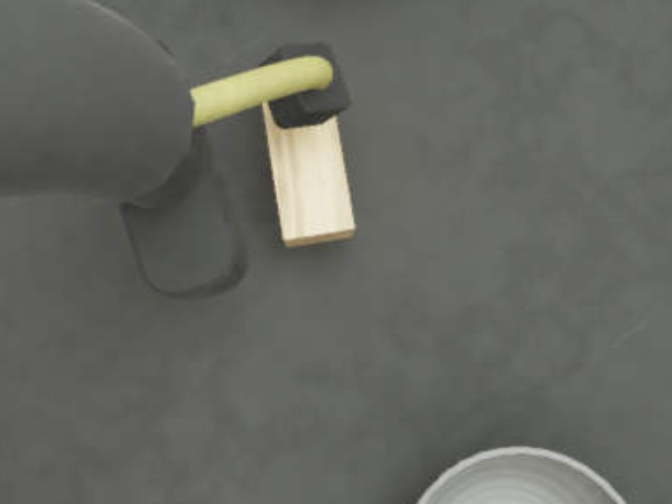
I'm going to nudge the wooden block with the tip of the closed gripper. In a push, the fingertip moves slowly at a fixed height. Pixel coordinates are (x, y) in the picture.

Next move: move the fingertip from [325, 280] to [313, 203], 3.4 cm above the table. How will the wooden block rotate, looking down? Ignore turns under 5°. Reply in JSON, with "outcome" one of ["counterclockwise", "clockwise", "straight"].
{"outcome": "straight"}
